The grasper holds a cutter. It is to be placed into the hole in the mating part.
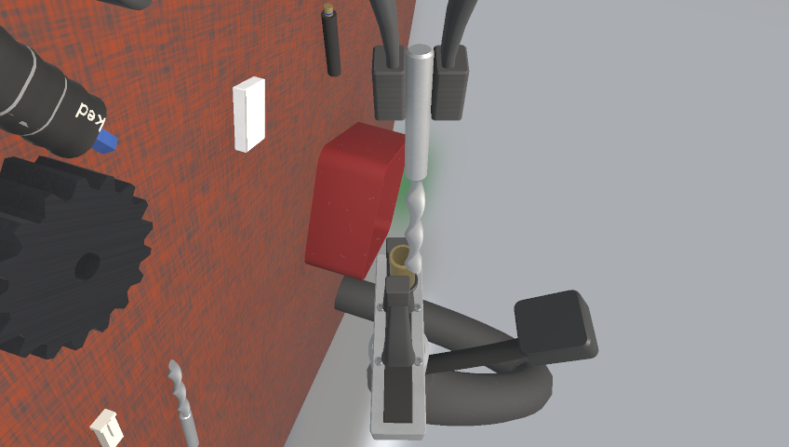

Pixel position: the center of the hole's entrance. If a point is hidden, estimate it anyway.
x=402, y=255

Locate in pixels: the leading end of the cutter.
x=412, y=268

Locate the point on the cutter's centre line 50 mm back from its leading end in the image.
x=415, y=171

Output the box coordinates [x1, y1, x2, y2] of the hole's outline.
[392, 246, 413, 265]

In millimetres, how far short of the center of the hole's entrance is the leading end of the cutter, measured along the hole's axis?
10 mm

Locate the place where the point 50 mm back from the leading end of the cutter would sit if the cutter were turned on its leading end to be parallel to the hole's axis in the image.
x=416, y=192

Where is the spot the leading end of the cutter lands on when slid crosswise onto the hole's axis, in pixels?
x=402, y=244

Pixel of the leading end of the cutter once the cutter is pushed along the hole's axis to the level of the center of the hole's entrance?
x=412, y=279

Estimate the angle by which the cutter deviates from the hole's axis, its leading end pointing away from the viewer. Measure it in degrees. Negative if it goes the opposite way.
-10

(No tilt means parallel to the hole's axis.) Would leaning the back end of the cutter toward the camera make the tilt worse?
No

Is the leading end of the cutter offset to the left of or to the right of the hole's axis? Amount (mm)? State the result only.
right, 4 mm

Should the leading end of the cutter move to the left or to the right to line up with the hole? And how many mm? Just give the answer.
left, 4 mm

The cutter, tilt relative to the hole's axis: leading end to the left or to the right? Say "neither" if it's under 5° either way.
neither

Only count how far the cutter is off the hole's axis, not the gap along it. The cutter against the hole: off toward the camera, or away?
toward the camera
